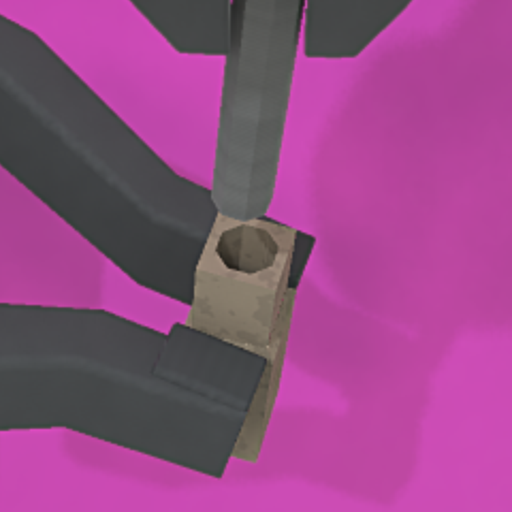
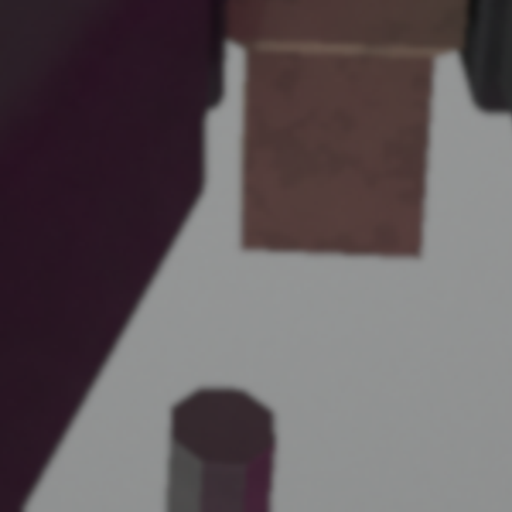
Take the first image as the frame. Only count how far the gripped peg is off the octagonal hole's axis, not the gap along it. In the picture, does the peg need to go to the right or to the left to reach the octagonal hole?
It needs to go to the right.

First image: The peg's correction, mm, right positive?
2 mm

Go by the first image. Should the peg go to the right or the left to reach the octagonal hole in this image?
The right

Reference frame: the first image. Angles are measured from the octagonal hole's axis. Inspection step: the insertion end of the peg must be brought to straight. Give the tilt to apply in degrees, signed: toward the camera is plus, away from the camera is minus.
2°

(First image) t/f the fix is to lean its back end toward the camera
false

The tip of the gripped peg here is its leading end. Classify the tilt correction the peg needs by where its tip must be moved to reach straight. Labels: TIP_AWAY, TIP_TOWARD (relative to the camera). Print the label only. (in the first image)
TIP_TOWARD

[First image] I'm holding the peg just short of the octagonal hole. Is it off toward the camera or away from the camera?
It's off toward the camera.
